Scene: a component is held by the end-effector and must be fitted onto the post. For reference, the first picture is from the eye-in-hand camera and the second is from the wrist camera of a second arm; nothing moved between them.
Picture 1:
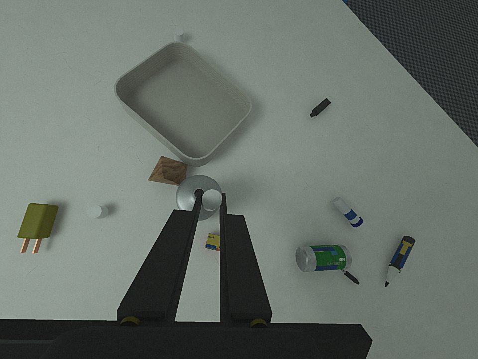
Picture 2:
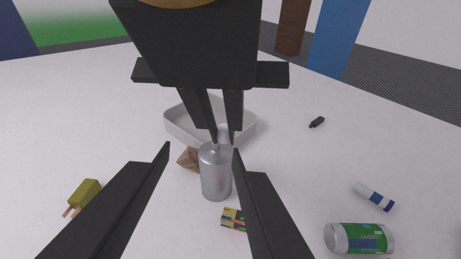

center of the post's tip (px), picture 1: (199, 193)
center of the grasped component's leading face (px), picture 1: (210, 201)
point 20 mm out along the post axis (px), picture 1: (198, 190)
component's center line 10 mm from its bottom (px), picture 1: (211, 200)
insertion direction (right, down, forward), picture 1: [-0.18, 0.23, 0.95]
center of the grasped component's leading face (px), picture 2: (223, 139)
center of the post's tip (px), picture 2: (215, 140)
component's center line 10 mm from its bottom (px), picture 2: (224, 133)
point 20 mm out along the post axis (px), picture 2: (215, 128)
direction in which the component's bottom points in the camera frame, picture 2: [-0.07, 0.78, 0.62]
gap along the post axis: 10.5 mm
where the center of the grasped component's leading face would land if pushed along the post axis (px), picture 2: (223, 145)
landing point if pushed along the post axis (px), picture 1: (209, 203)
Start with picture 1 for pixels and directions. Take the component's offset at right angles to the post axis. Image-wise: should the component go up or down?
Up
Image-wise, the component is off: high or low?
Low
